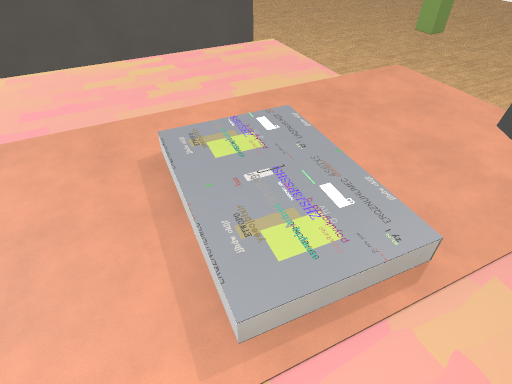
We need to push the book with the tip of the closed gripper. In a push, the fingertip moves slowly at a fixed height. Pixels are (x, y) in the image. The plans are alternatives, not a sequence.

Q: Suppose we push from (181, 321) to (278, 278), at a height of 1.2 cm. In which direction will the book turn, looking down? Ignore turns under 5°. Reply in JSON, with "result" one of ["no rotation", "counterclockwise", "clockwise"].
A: {"result": "counterclockwise"}

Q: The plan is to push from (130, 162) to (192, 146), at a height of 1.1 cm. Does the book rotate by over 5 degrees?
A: Yes

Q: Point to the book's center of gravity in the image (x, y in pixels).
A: (271, 185)

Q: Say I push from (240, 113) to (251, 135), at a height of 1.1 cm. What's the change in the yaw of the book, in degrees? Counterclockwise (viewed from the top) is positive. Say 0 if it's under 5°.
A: 0

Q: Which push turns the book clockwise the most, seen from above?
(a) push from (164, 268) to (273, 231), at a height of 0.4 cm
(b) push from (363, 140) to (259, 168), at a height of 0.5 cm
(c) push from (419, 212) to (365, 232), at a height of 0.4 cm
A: (c)

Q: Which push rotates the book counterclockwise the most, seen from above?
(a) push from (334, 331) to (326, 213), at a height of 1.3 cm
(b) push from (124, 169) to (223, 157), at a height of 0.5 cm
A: (a)
